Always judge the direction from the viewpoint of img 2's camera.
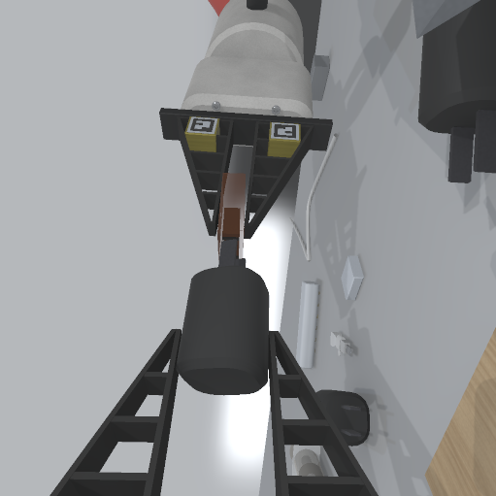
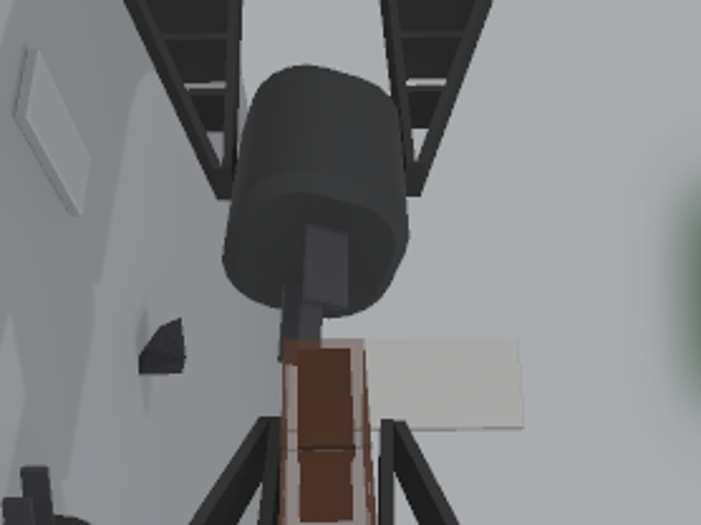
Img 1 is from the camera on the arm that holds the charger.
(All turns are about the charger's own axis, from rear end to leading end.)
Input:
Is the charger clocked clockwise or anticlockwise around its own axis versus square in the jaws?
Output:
Clockwise
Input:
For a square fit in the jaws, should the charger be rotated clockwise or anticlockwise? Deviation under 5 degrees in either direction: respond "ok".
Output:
Anticlockwise
